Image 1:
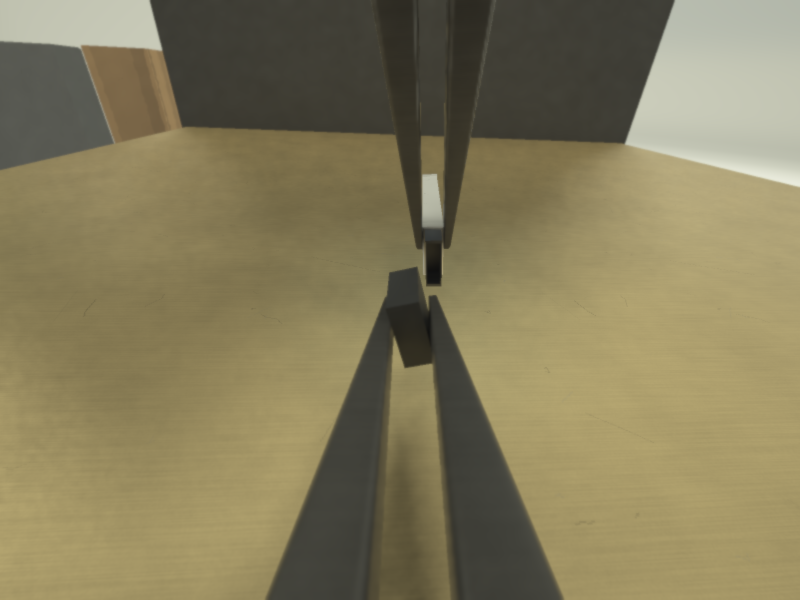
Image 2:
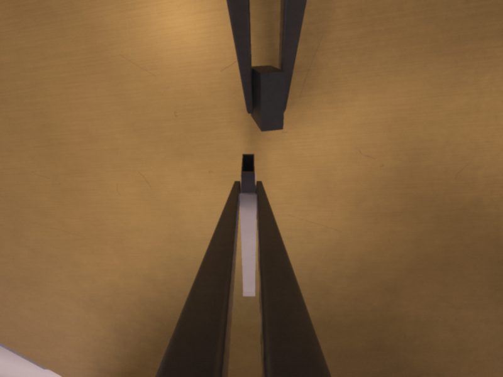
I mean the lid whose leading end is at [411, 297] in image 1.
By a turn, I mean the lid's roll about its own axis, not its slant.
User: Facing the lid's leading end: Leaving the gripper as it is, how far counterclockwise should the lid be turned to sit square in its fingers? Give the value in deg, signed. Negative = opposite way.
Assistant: 11
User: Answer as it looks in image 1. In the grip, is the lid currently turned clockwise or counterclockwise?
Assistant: counterclockwise
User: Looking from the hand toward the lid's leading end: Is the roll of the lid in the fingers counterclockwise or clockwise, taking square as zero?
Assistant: counterclockwise
